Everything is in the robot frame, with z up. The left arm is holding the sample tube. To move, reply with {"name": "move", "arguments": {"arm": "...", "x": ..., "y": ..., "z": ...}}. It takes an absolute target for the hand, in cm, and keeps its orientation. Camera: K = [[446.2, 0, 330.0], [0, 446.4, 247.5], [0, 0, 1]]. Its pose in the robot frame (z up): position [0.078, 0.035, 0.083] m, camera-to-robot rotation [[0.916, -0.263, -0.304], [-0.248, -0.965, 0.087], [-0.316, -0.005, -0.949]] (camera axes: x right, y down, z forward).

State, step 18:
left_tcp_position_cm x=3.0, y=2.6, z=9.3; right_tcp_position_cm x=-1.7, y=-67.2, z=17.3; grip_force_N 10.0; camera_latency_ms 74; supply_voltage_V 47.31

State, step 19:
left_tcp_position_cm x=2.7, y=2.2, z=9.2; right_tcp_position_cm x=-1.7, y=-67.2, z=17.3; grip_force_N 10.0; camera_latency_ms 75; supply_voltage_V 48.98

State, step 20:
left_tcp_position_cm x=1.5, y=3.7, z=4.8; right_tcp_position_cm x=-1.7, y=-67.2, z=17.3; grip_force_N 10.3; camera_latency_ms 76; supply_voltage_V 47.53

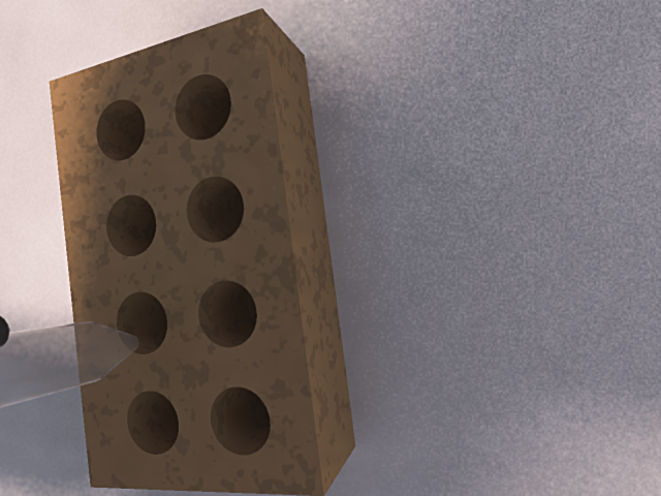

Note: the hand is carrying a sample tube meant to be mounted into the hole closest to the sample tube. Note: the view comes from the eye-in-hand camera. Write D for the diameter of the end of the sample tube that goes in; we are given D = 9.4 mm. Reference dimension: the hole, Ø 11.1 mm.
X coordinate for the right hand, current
-1.7
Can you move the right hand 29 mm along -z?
{"name": "move", "arguments": {"arm": "right", "x": -1.7, "y": -67.2, "z": 14.4}}
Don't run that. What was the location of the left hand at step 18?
x=3.0, y=2.6, z=9.3
